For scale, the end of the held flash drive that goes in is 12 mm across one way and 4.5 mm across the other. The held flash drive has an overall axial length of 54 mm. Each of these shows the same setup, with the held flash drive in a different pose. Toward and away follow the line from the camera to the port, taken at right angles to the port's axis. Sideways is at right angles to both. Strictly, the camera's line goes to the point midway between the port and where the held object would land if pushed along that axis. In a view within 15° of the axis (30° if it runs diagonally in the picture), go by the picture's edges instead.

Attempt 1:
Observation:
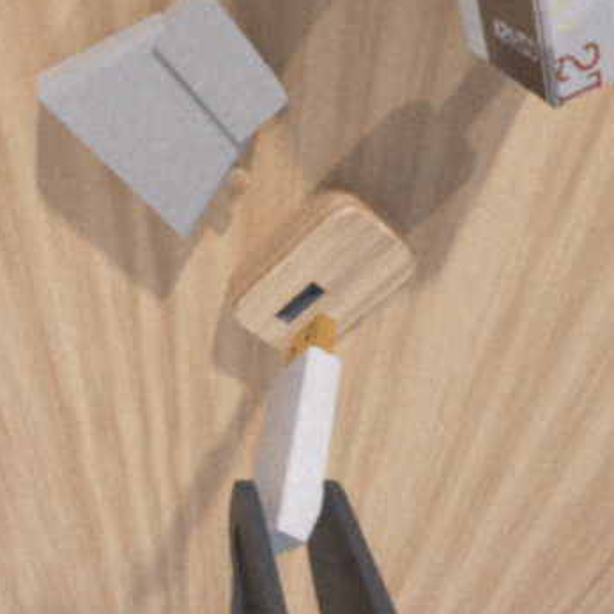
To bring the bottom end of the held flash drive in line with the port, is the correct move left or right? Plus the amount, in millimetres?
0.6 mm left
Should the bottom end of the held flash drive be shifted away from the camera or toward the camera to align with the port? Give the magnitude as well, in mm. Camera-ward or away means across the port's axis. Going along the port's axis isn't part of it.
1.9 mm toward
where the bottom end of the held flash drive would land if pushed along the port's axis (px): (304, 308)

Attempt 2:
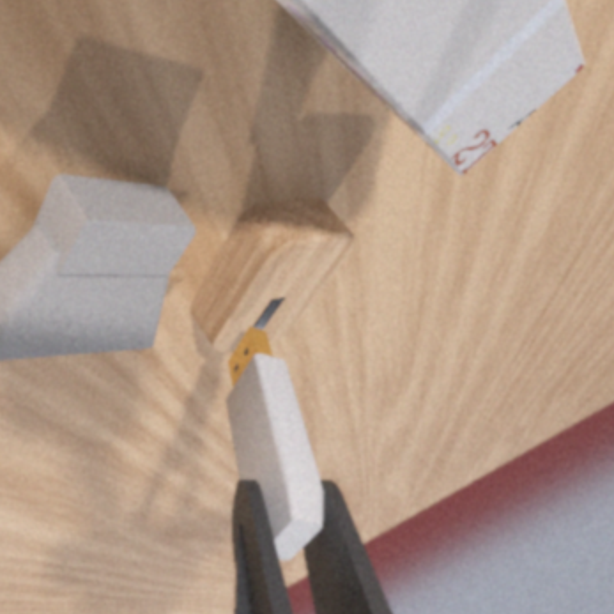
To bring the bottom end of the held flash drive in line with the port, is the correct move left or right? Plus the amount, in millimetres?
8.2 mm right
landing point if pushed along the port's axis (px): (234, 329)

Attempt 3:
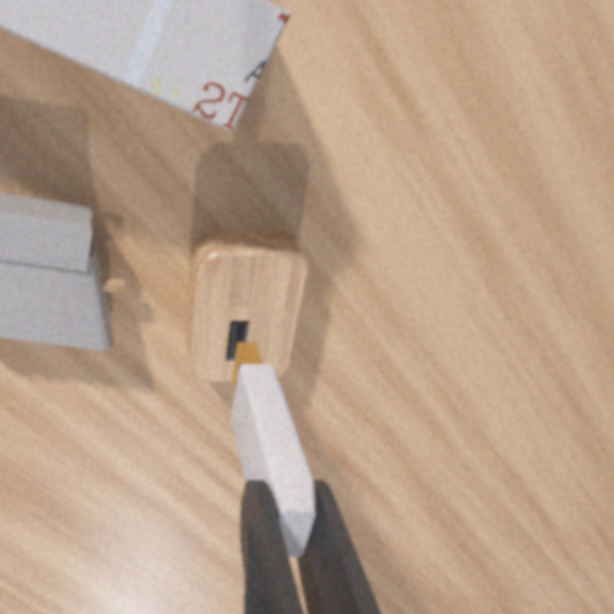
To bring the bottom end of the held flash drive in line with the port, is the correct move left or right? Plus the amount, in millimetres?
0.0 mm
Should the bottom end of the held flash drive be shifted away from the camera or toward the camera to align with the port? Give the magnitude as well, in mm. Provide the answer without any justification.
0.1 mm toward
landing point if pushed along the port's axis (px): (237, 341)

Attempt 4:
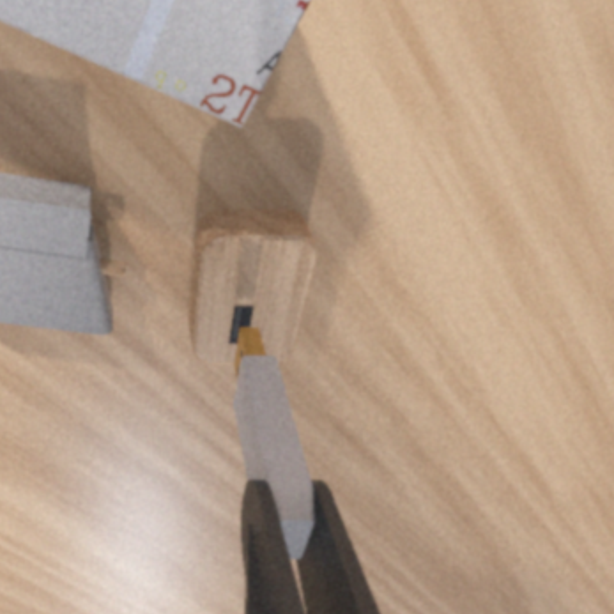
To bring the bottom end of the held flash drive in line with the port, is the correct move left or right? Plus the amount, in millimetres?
0.0 mm
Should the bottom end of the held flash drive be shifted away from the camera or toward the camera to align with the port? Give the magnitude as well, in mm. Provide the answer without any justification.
0.0 mm
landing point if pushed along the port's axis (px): (241, 325)

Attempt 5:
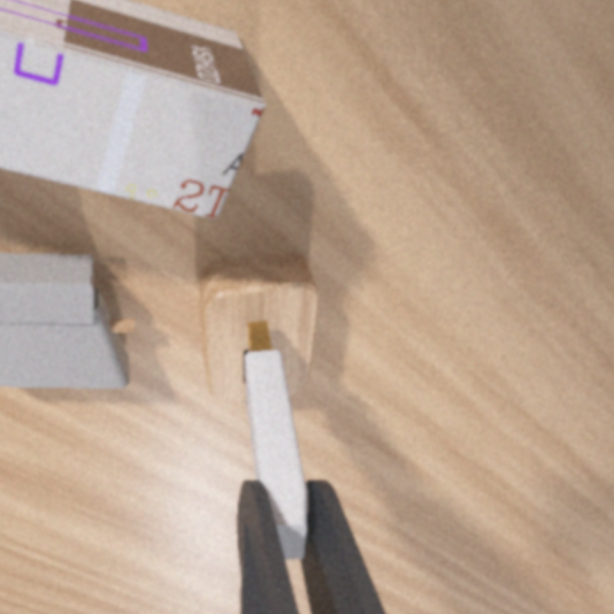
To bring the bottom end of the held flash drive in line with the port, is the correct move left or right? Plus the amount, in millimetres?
2.5 mm left
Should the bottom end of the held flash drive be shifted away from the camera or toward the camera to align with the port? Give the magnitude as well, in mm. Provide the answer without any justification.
12.6 mm away
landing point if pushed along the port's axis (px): (254, 328)

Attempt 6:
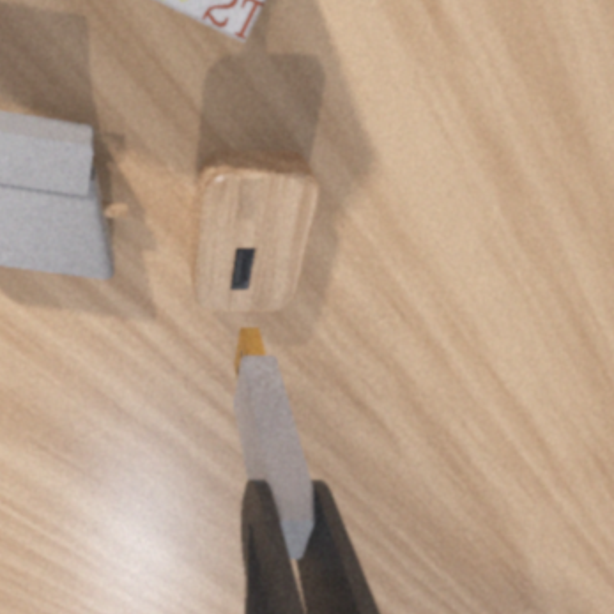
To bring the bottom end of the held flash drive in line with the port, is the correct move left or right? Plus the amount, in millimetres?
3.6 mm right
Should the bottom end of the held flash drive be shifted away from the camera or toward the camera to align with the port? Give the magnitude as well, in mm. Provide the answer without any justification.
9.5 mm toward
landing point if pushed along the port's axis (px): (235, 302)

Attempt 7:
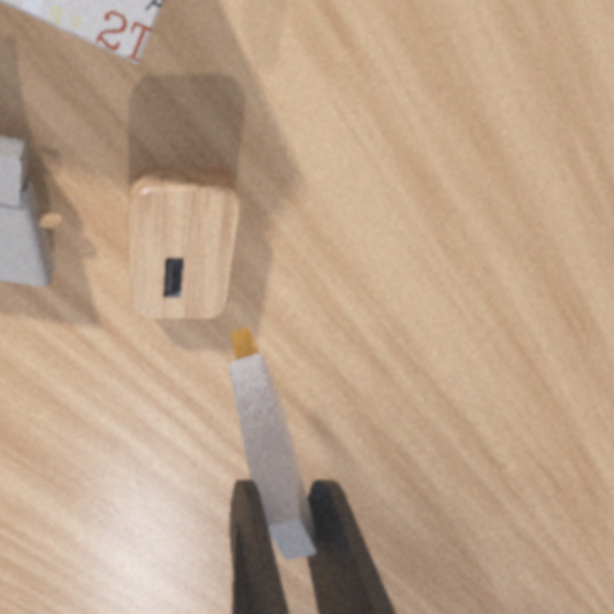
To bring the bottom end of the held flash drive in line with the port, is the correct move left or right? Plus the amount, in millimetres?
15.7 mm left
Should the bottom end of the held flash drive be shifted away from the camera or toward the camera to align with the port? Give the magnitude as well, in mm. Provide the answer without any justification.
8.7 mm toward
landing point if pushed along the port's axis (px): (236, 296)

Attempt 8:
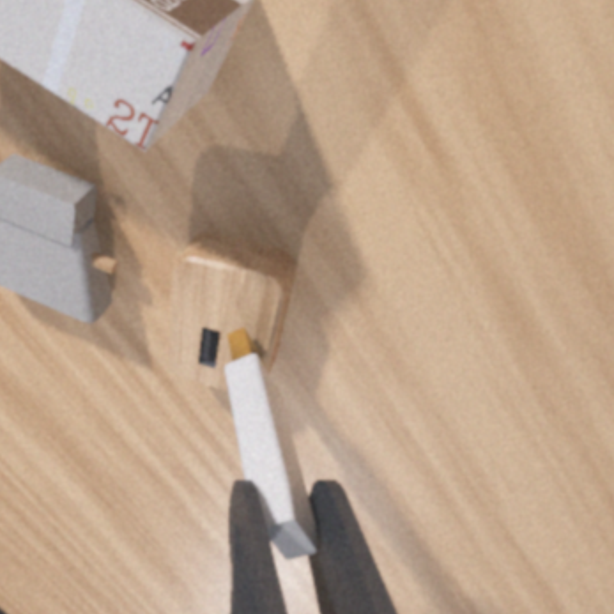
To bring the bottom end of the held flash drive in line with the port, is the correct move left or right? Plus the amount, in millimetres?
7.7 mm left
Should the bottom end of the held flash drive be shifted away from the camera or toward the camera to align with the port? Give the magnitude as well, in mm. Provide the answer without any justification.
7.6 mm away
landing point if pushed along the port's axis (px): (247, 341)
